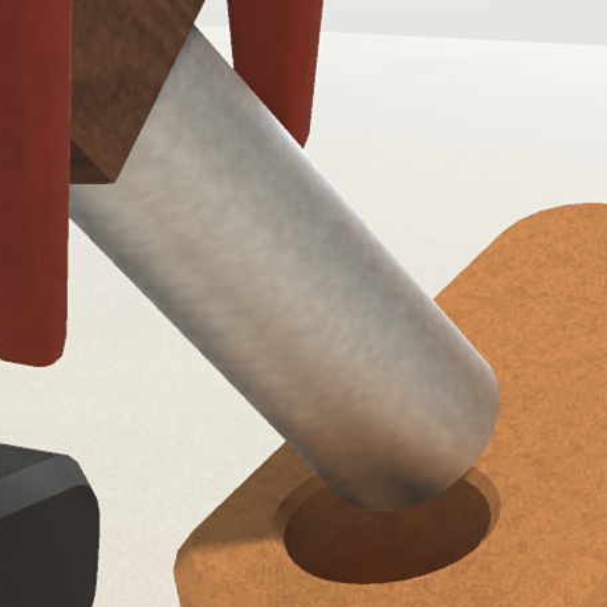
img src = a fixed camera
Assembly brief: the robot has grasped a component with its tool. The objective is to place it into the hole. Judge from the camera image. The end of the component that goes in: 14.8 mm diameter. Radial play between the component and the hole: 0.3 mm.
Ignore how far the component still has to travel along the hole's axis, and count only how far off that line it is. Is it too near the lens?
No
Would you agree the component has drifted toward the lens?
No
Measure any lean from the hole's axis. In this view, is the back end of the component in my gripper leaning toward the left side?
Yes
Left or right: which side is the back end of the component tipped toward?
Left
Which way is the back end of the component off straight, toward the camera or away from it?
Toward the camera, by 16°.
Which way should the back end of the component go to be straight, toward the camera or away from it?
Away from the camera, by 16°.
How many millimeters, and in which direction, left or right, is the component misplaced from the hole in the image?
3 mm, right
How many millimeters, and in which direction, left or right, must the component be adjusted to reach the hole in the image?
3 mm, left
